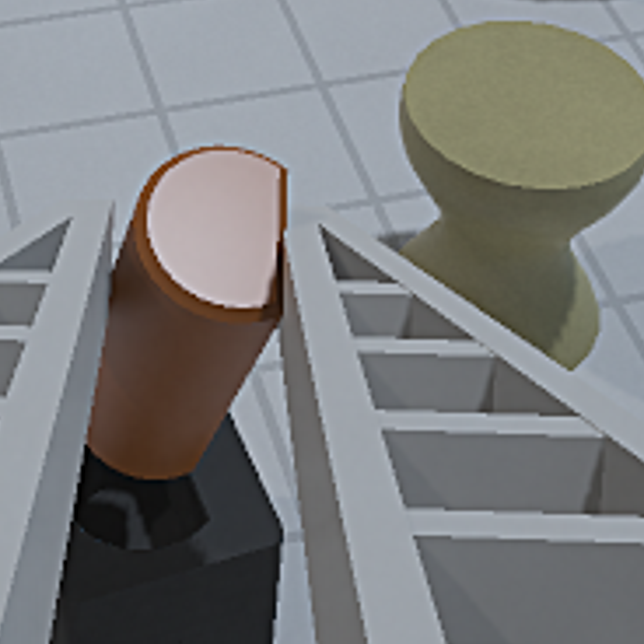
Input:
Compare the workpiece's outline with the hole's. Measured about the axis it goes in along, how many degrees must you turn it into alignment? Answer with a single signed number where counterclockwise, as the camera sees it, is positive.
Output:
+21 degrees
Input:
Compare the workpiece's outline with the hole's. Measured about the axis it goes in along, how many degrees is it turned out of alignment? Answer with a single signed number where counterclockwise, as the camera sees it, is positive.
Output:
-21 degrees
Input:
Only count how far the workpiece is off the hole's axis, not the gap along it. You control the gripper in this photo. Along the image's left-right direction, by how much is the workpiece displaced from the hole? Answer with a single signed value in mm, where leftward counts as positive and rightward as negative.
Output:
-1 mm
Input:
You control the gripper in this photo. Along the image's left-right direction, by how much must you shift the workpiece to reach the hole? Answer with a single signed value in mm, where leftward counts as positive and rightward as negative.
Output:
+1 mm
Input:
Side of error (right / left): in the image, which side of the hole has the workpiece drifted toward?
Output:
Right
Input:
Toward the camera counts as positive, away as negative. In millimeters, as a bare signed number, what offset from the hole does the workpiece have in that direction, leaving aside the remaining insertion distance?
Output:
-2
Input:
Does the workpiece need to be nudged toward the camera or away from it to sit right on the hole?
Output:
Toward it
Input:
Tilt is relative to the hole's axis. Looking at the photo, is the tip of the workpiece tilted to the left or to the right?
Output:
To the left.
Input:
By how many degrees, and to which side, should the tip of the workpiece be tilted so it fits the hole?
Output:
10° to the right
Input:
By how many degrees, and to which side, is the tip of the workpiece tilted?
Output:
10° to the left
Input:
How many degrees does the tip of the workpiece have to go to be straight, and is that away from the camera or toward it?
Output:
16°, toward the camera
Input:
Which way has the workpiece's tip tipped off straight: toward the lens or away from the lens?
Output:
Away from the lens, by 16°.
